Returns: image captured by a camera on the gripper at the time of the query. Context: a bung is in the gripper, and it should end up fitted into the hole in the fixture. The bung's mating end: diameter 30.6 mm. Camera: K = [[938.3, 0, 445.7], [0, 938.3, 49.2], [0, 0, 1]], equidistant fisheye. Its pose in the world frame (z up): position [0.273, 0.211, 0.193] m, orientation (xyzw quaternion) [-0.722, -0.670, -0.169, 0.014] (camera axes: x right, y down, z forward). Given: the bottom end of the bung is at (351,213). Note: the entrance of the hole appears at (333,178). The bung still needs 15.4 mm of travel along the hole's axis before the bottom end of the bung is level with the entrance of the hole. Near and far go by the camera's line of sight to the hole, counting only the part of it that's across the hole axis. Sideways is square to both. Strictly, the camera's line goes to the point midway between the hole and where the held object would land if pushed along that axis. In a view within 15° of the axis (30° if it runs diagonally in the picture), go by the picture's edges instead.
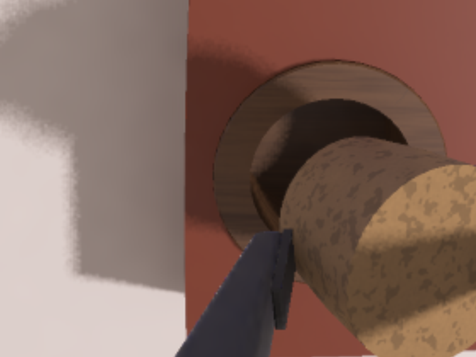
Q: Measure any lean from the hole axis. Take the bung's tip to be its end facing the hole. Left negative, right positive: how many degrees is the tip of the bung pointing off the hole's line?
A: -19°

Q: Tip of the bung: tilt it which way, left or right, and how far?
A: 19° to the right

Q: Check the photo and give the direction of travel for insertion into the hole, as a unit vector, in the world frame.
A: [0.00, 0.00, -1.00]

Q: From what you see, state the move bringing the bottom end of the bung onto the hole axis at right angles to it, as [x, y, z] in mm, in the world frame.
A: [-0.9, -0.7, 0.0]

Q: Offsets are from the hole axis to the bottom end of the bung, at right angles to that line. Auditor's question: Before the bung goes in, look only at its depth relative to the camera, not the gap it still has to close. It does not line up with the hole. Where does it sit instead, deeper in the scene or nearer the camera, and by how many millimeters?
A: Deeper in the scene, 1 mm

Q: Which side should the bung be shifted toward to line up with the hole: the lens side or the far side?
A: the lens side

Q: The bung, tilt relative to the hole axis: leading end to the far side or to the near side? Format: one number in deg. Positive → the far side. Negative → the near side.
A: -8

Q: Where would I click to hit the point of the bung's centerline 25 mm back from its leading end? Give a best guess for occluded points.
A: (436,265)

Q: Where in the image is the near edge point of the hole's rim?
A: (300,106)

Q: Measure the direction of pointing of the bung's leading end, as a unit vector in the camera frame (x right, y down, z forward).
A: [-0.58, -0.17, 0.79]

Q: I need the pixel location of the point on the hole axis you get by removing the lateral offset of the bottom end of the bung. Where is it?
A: (346,209)

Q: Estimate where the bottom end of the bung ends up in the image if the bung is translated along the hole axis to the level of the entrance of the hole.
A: (337,182)
